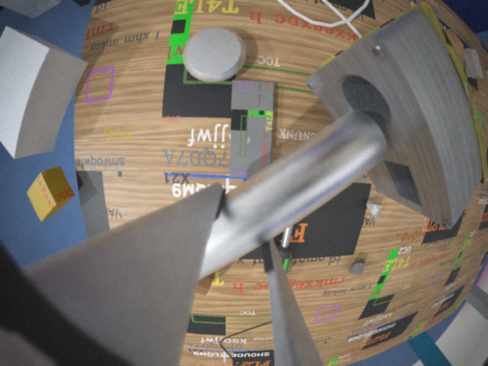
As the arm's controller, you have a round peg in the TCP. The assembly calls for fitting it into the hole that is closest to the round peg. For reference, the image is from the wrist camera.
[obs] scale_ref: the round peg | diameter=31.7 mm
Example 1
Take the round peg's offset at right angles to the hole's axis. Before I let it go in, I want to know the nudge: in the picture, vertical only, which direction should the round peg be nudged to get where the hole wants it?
Up
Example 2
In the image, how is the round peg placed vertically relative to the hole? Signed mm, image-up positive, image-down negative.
-12.9 mm
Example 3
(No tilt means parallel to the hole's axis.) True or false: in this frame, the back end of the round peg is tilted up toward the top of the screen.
True
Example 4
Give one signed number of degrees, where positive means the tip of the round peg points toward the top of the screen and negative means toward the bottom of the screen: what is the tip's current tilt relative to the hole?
-7.2
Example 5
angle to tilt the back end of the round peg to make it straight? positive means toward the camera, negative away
-3.1°
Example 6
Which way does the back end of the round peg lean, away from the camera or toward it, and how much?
Toward the camera, 3.1 degrees.
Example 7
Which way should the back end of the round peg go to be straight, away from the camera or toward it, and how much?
Away from the camera, 3.1 degrees.
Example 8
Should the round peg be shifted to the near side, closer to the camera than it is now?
Yes
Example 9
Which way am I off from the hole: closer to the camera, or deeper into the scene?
Deeper into the scene.
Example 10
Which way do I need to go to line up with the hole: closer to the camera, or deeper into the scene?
Closer to the camera.
